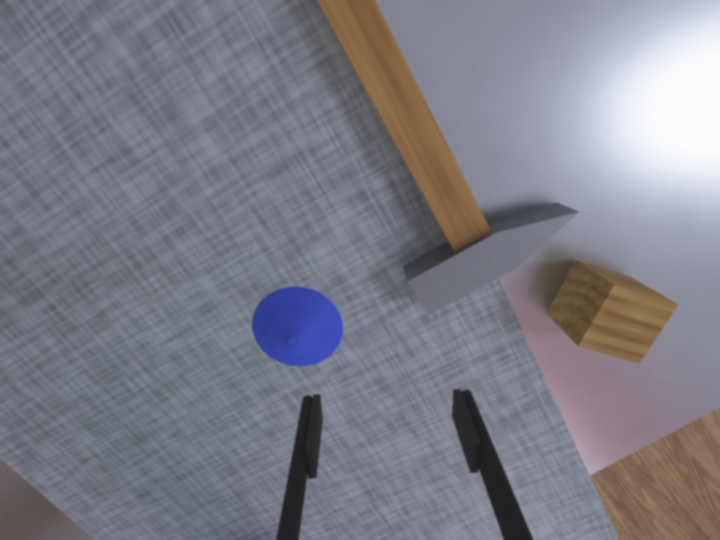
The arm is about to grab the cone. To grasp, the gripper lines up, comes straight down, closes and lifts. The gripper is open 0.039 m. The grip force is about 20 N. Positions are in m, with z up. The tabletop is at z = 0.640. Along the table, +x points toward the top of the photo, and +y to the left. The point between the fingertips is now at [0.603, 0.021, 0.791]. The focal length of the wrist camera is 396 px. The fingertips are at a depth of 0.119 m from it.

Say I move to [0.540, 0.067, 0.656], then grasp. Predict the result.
It slips out of the fingers as they lift.

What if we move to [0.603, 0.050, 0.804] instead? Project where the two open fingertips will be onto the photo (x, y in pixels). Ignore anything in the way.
[210, 440] and [355, 435]
